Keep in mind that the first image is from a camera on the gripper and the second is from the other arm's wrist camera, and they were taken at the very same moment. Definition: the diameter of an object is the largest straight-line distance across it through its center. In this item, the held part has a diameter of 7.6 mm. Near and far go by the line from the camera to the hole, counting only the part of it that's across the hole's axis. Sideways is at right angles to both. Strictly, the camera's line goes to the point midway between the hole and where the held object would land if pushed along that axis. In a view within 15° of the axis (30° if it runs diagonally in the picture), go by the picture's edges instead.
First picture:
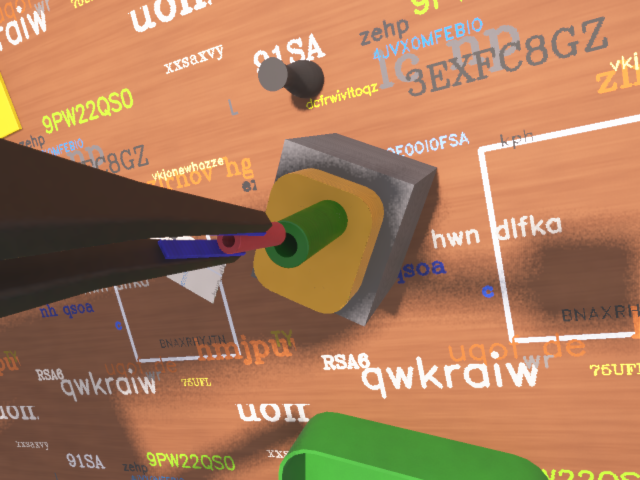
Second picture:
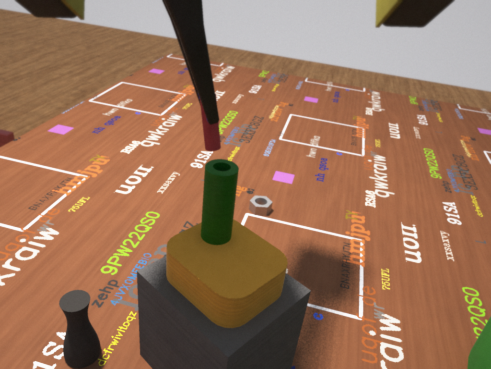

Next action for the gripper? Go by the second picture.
Tilt the held part's back end 9° right and 3° closer to the camera, pivoting on its tip. Move the held part 5 mm right and 3 mm closer to the camera. Then push it straight in.
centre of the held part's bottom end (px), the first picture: (274, 233)
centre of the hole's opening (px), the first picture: (285, 245)
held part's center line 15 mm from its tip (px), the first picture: (250, 237)
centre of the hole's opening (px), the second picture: (221, 166)
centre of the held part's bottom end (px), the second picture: (213, 148)
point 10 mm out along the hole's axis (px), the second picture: (223, 148)
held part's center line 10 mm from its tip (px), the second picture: (211, 128)
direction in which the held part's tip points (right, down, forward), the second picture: [0.05, 0.88, 0.48]
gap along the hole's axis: 8 mm
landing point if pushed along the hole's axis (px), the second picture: (211, 162)
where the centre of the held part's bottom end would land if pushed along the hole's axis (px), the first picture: (285, 228)
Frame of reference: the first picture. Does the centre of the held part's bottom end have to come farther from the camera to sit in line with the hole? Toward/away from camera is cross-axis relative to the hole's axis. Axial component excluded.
yes
